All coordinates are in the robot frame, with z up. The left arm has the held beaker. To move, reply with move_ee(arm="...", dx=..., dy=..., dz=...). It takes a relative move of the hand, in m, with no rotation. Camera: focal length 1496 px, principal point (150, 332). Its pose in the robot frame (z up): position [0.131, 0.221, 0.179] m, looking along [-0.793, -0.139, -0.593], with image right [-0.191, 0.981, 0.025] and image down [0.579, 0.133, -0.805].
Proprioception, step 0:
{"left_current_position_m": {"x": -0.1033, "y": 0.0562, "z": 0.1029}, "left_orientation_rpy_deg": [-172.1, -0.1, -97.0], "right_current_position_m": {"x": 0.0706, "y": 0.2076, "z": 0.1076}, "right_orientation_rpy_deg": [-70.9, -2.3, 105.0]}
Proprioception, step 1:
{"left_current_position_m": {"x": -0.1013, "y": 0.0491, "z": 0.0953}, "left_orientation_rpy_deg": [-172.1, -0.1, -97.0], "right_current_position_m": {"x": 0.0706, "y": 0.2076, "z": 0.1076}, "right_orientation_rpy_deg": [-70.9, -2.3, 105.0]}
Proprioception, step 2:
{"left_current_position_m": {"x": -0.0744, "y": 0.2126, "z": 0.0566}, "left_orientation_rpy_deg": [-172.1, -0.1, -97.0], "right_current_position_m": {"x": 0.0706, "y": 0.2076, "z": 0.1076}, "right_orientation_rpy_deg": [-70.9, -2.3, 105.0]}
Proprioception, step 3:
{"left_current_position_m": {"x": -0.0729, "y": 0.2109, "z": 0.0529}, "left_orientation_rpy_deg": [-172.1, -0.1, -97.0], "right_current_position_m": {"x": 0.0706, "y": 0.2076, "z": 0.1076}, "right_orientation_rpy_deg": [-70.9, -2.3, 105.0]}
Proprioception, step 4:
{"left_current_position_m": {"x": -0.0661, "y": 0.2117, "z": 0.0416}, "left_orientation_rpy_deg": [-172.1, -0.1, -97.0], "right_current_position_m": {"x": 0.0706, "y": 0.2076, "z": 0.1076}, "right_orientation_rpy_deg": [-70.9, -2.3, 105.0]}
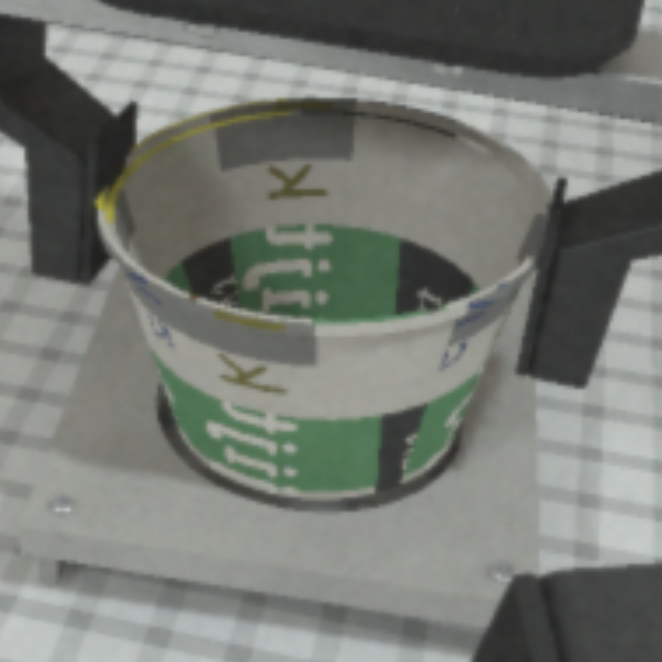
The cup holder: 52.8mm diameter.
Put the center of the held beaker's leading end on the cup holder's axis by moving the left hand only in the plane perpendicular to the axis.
move_ee(arm="left", dx=-0.0027, dy=-0.0011, dz=0.0000)

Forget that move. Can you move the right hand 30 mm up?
move_ee(arm="right", dx=0.0000, dy=0.0000, dz=0.0300)

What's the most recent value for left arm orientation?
[-172.1, -0.1, -97.0]

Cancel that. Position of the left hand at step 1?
{"x": -0.1013, "y": 0.0491, "z": 0.0953}
